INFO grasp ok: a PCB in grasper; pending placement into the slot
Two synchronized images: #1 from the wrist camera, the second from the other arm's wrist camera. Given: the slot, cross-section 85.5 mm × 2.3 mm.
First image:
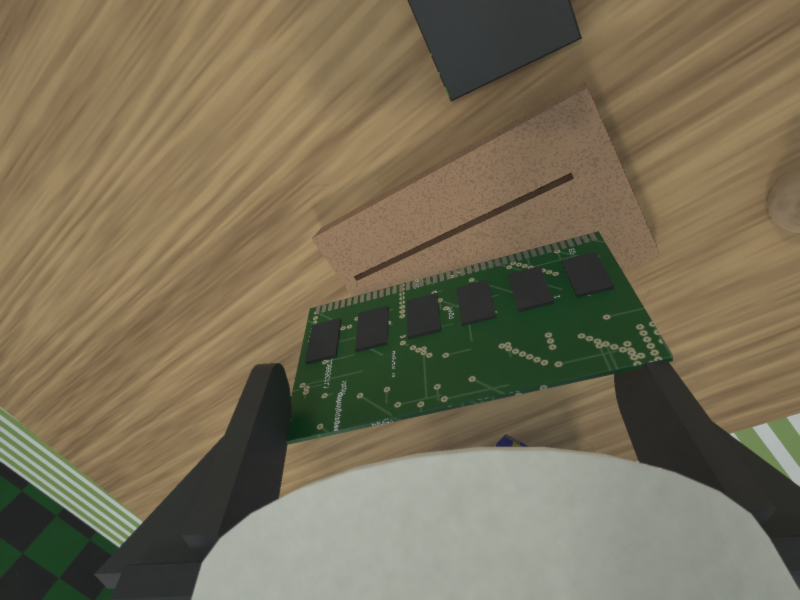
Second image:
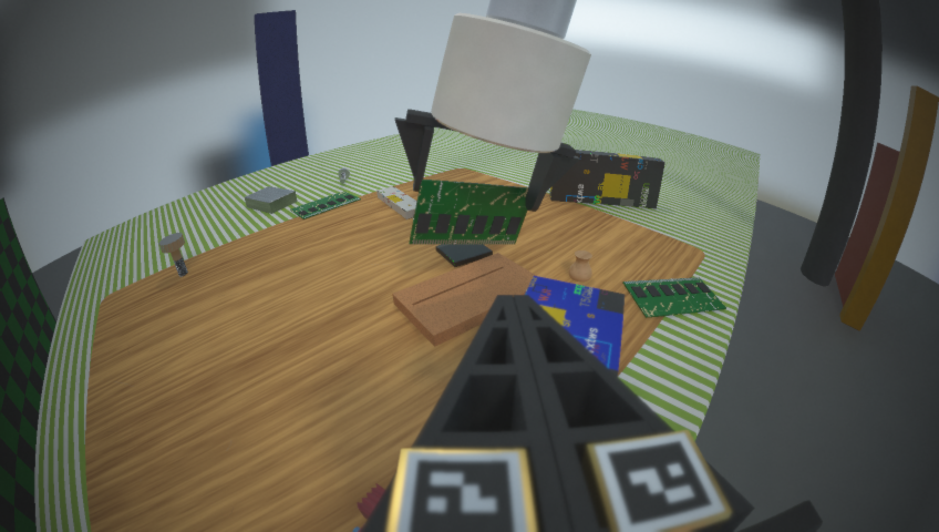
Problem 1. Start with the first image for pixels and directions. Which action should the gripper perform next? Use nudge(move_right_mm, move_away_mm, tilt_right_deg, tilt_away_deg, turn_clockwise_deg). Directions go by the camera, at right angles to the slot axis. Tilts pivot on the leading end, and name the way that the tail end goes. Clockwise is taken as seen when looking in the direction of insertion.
nudge(-2.9, 3.7, -15, -2, -15)
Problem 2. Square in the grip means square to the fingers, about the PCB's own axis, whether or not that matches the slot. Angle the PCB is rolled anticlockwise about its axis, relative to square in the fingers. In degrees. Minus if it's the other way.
14
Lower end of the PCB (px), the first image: [447, 273]
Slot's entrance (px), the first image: [452, 232]
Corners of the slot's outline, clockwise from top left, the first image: [356, 275], [566, 174], [569, 180], [359, 279]
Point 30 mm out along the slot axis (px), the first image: [436, 274]
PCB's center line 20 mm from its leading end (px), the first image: [453, 318]
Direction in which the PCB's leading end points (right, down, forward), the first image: [-0.01, -0.62, 0.79]
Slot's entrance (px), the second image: [461, 284]
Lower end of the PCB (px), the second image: [465, 243]
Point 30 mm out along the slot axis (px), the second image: [460, 250]
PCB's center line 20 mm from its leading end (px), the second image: [471, 220]
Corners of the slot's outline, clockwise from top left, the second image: [413, 303], [500, 267], [502, 268], [415, 304]
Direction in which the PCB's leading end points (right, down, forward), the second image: [-0.24, 0.79, 0.56]
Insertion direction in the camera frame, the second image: [0.00, 0.86, 0.51]
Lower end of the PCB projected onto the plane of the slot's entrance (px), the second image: [465, 282]
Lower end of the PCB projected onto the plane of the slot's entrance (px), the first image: [463, 226]
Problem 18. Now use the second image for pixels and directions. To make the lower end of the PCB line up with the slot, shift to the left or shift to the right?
Left
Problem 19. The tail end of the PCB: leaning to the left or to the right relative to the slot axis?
Right
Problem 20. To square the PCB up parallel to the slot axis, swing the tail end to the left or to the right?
Left
